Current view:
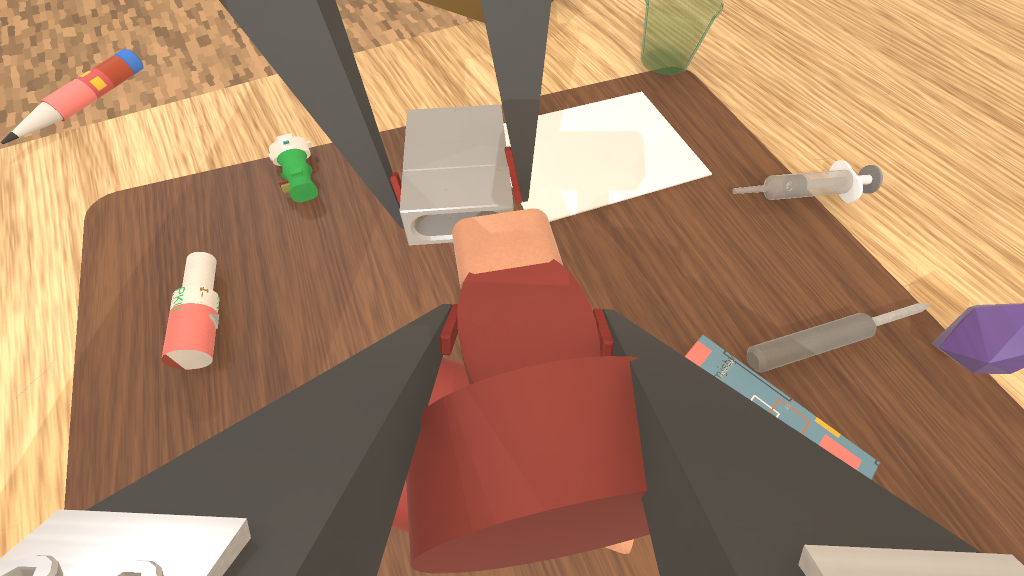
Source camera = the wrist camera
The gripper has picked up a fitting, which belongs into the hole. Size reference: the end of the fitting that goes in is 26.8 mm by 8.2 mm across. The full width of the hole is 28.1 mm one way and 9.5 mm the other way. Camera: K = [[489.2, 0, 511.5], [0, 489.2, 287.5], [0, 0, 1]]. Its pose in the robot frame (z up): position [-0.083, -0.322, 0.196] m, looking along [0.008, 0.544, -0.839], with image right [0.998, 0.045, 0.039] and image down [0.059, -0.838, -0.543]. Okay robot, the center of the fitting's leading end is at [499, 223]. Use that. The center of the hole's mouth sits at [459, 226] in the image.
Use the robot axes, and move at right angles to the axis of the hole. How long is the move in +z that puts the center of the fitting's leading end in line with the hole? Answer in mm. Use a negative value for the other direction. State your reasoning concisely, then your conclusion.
Move right ≈ -11.9 mm, along [0.99, 0.13, 0.02]
Move away from the camera ≈ 13.3 mm, along [0.03, -0.07, -1.00]
z: -11.9 × 0.02 + 13.3 × -1.0 = -13.5 mm
Final answer: -13.5
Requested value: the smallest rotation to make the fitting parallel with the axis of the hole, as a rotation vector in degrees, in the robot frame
[1, 0, -6]
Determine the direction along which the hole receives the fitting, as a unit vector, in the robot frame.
[-0.13, 0.99, -0.07]
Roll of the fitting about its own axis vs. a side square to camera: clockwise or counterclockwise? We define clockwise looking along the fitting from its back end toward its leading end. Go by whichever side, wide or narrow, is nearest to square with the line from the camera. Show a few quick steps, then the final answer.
Across its leading end, its midline runs from [454, 230] to [543, 216]
Square to the camera, that would run from [455, 234] to [543, 212]
So it's rolled about 7° clockwise
Final answer: clockwise
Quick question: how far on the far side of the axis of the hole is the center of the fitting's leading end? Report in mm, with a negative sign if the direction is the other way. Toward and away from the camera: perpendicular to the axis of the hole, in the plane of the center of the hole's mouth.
-13.3
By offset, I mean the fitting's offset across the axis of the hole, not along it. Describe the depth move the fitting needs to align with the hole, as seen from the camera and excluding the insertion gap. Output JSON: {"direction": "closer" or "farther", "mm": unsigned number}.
{"direction": "farther", "mm": 13.3}
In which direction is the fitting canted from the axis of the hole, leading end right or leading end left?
left
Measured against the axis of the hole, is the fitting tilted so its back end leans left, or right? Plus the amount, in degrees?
right, 6°
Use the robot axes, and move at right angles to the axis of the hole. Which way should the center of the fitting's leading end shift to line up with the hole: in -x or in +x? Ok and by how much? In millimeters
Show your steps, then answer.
Move right ≈ -11.9 mm, along [0.99, 0.13, 0.02]
Move away from the camera ≈ 13.3 mm, along [0.03, -0.07, -1.00]
x: -11.9 × 0.99 + 13.3 × 0.03 = -11.4 mm
Final answer: -x, 11.4 mm
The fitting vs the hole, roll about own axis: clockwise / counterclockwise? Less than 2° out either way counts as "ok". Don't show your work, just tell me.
ok
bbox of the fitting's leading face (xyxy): [454, 208, 543, 237]
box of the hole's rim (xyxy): [413, 213, 503, 238]
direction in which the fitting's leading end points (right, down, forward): [-0.18, -0.78, 0.59]
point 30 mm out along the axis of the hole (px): [461, 304]
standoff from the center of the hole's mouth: 12.7 mm
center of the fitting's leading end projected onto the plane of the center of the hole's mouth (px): [496, 192]
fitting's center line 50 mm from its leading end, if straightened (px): [515, 390]
